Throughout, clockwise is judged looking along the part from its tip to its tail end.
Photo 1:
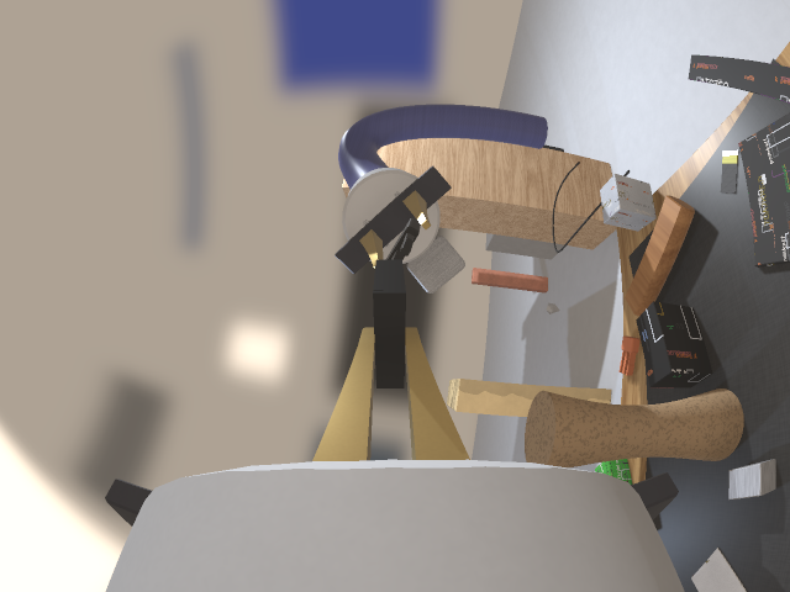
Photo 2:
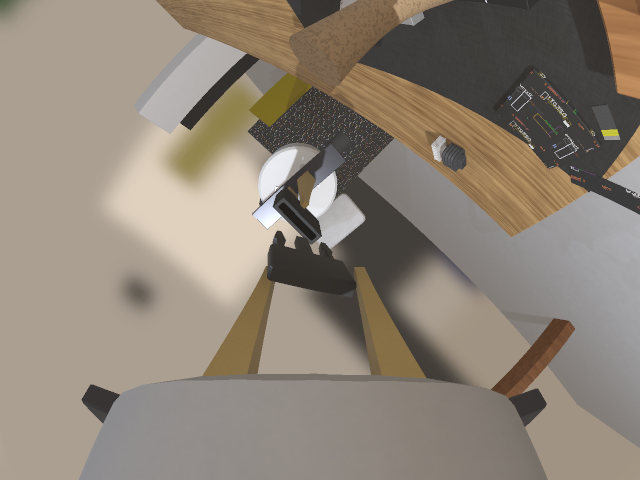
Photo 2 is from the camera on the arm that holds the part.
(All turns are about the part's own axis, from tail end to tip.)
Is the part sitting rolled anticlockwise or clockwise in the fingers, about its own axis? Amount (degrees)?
18° anticlockwise
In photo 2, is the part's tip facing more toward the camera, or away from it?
away
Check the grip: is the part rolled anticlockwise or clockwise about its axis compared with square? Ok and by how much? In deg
18° anticlockwise
